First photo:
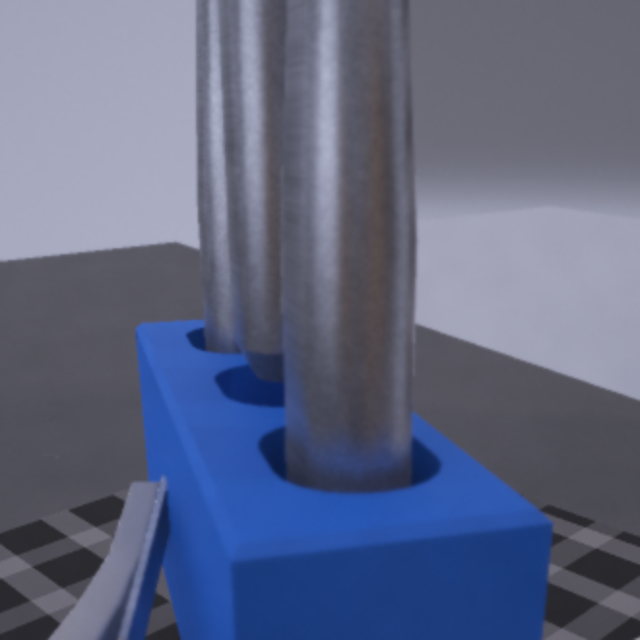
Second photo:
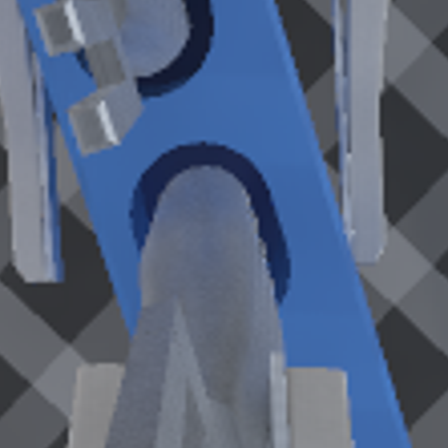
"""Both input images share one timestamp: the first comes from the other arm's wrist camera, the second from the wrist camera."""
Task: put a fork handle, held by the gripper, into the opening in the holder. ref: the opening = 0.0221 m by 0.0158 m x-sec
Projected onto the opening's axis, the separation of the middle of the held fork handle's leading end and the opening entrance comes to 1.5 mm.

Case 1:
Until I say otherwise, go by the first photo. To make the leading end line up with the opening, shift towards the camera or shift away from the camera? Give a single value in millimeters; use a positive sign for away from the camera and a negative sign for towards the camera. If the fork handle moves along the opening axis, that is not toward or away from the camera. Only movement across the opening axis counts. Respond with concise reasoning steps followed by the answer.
Leading end at [279, 371], opening at [282, 382]
Gap along the axis ≈ 1.5 mm
Pushed straight in, it lands at [279, 383]
Its miss has a component of 1.3 px towards the camera
Scale that way ≈ 2.07 px/mm
Offset = 1.3 / 2.07 = 0.6 mm
Answer: 0.6

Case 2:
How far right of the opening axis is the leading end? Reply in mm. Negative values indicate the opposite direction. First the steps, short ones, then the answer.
Leading end at [279, 371], opening at [282, 382]
Gap along the axis ≈ 1.5 mm
Pushed straight in, it lands at [279, 383]
Its miss has a component of 2.9 px left
Scale that way ≈ 8.17 px/mm
Offset = 2.9 / 8.17 = 0.4 mm
Answer: -0.4

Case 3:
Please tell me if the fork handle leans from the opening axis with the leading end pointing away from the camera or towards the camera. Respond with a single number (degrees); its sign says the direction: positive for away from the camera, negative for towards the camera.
0
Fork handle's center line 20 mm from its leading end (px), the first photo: [275, 197]
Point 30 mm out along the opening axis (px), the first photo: [275, 115]
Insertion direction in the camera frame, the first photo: [0.01, 0.92, 0.39]
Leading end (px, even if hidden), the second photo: [213, 237]
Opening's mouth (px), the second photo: [210, 241]
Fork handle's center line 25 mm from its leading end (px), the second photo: [212, 266]
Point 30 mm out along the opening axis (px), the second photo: [210, 278]
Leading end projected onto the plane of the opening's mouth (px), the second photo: [213, 235]

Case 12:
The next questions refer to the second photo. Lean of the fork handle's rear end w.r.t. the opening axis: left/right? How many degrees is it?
0°
